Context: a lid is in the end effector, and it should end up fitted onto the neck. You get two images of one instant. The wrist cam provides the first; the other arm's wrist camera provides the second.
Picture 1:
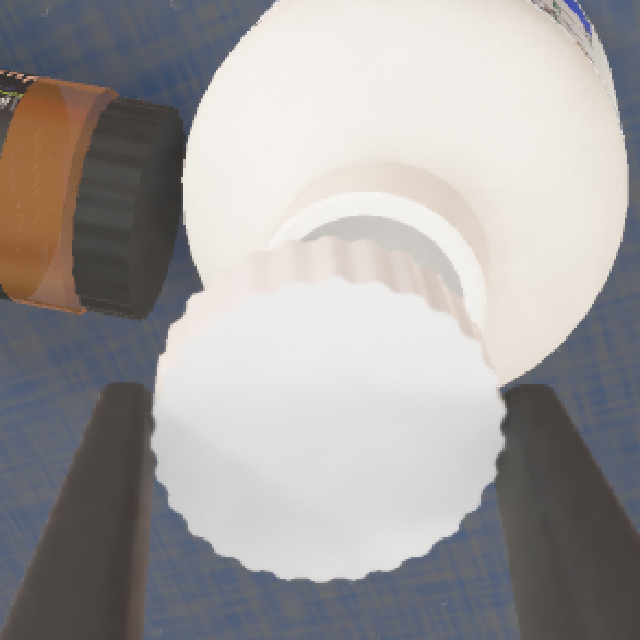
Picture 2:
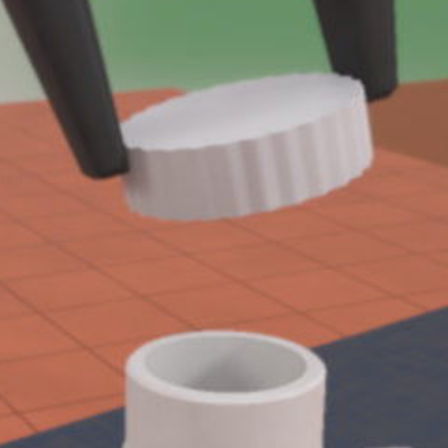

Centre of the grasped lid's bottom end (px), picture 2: [247, 176]
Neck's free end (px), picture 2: [224, 362]
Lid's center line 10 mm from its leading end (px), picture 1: [326, 433]
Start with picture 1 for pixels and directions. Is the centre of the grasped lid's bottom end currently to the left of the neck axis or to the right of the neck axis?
Left
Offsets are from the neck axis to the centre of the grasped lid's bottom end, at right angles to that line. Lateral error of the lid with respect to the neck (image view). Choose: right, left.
Left
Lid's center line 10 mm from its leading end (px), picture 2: [237, 122]
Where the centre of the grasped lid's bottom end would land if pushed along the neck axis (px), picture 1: [357, 284]
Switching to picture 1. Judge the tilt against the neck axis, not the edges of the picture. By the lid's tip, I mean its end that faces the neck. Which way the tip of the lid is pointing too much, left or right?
It points too much to the left.
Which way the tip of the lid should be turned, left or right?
It should be turned to the right.
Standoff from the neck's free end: 3.7 cm
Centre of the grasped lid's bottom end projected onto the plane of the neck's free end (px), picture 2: [241, 369]
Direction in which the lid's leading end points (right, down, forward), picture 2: [0.23, 0.91, 0.35]
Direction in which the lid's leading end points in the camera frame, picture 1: [0.00, -0.58, 0.82]
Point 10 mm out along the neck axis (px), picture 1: [358, 336]
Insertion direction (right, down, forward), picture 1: [0.21, -0.55, 0.81]
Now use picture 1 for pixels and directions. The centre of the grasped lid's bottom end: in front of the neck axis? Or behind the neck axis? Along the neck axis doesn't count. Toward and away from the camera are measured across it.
In front
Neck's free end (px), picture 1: [366, 309]
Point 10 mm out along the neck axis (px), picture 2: [226, 312]
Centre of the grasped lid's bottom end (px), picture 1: [321, 393]
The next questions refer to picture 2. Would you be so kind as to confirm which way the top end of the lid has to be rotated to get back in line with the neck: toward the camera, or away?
Away
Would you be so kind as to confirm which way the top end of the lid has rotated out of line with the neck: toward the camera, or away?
Toward
